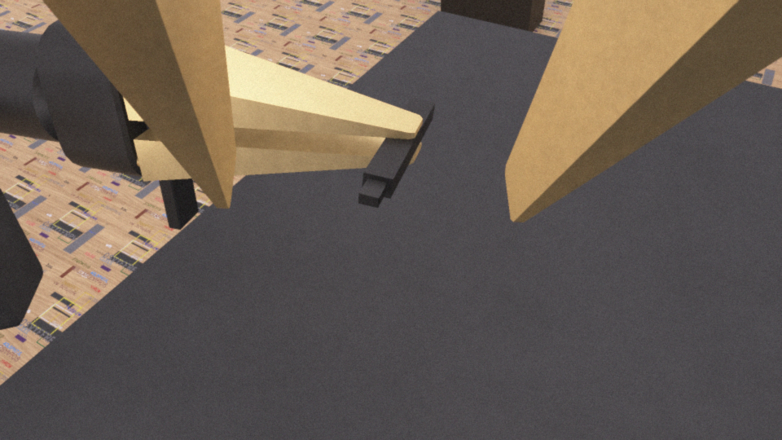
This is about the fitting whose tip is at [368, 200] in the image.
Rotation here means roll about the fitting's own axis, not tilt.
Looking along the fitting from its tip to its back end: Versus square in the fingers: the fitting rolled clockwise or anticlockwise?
clockwise
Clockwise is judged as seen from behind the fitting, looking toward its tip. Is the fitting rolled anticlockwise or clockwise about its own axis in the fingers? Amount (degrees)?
5° anticlockwise
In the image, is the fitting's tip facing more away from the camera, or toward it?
toward
